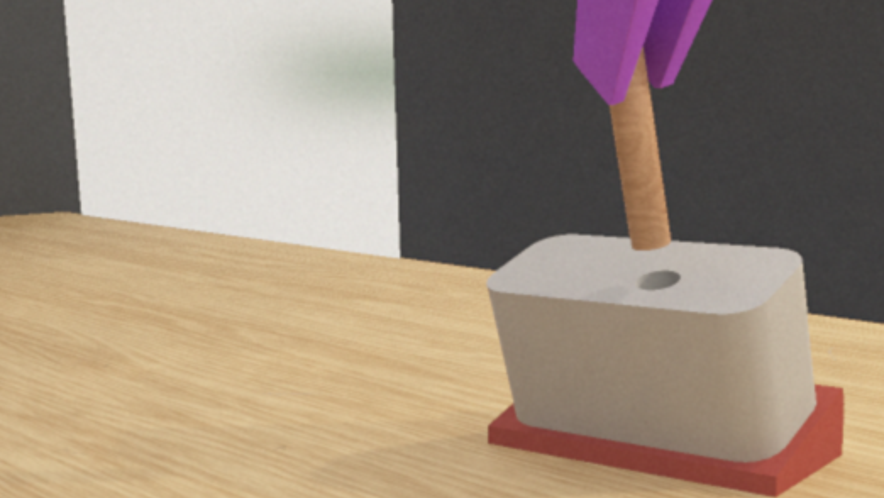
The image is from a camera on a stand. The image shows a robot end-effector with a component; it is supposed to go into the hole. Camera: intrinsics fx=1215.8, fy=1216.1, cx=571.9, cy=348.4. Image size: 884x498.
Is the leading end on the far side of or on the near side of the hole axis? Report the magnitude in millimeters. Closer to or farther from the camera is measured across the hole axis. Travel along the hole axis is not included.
far side, 3.6 mm
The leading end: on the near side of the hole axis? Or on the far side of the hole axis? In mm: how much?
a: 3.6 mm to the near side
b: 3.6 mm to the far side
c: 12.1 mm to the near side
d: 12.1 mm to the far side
b
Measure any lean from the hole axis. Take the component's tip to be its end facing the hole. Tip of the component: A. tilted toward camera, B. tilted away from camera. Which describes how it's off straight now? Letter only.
A
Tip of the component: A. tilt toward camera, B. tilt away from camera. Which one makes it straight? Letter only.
B
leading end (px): (651, 244)
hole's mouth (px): (657, 280)
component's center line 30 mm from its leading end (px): (629, 101)
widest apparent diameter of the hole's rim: 46 px
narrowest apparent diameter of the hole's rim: 19 px
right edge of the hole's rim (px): (680, 276)
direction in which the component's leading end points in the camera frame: [0.16, 0.93, 0.34]
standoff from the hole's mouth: 6.6 mm
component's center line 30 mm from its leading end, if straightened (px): (629, 105)
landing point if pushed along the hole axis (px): (655, 273)
